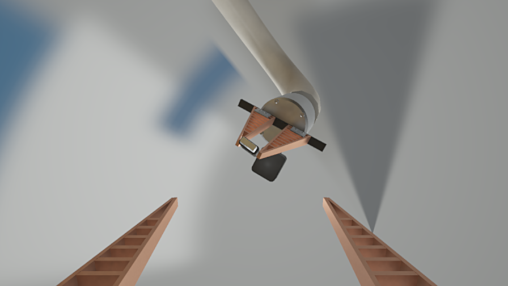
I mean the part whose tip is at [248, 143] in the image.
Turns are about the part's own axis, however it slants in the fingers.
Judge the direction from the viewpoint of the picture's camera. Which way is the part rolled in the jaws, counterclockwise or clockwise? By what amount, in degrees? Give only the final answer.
Clockwise, 6 deg
